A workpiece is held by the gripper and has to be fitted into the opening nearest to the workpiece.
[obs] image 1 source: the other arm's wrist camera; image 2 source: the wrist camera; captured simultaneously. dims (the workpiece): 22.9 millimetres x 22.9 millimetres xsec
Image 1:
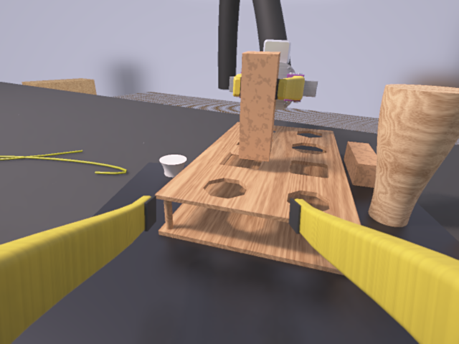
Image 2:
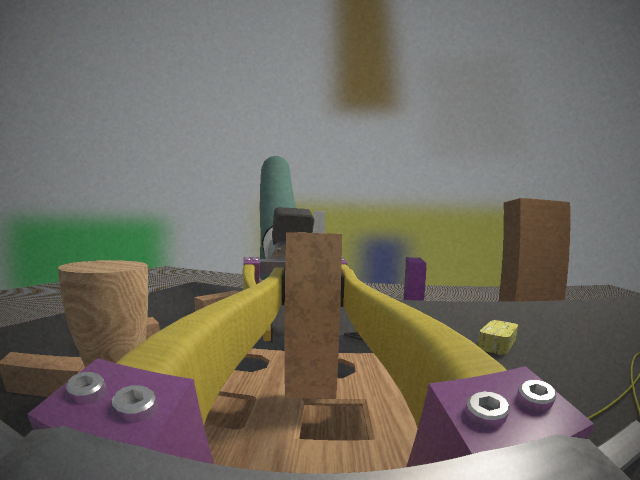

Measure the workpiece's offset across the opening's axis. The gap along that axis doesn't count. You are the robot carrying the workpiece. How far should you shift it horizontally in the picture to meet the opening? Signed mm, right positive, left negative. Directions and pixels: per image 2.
+11 mm
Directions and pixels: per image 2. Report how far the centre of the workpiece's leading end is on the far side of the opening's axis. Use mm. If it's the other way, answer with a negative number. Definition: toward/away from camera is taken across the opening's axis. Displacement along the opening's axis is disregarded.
11
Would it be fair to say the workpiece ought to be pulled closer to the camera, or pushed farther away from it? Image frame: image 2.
pulled
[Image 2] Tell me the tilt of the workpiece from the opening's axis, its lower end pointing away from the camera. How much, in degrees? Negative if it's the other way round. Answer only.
-4
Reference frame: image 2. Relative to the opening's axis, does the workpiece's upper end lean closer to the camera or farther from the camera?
farther
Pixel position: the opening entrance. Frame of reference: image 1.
[243, 159]
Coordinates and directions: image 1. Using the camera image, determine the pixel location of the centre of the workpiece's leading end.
[255, 154]
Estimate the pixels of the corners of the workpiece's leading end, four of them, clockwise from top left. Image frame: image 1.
[244, 147], [271, 150], [268, 161], [238, 158]
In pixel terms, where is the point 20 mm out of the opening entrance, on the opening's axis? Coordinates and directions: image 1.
[245, 137]
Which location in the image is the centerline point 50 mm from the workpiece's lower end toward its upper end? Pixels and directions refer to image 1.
[259, 88]
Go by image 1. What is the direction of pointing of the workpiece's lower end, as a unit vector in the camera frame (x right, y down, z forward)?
[-0.01, 0.88, 0.47]
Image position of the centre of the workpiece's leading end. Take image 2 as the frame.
[310, 387]
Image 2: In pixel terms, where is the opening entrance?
[333, 417]
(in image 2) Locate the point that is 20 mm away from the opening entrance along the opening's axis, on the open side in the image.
[335, 382]
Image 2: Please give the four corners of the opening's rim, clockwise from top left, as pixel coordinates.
[304, 400], [362, 401], [369, 437], [298, 436]
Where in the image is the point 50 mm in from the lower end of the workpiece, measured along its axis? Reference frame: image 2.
[312, 286]
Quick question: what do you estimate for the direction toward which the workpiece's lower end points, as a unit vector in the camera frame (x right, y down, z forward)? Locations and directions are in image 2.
[-0.02, 1.00, -0.03]
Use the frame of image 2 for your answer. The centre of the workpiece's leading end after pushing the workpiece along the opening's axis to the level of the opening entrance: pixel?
[310, 404]
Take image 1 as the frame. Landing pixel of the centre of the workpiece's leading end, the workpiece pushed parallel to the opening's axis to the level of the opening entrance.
[254, 166]
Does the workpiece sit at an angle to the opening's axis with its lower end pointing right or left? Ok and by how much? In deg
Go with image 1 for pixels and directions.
right, 1°
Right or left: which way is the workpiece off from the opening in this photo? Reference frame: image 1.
It's off to the right.
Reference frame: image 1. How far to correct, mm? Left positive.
9 mm
